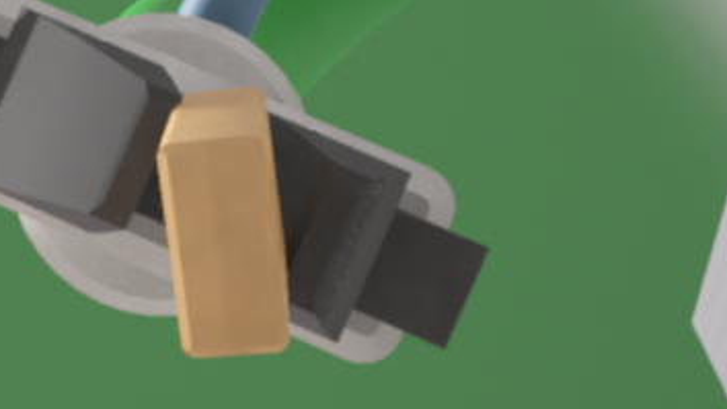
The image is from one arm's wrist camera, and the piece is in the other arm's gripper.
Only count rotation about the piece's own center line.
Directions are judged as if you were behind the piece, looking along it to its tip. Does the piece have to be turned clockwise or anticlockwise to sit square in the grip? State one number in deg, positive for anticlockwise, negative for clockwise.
31
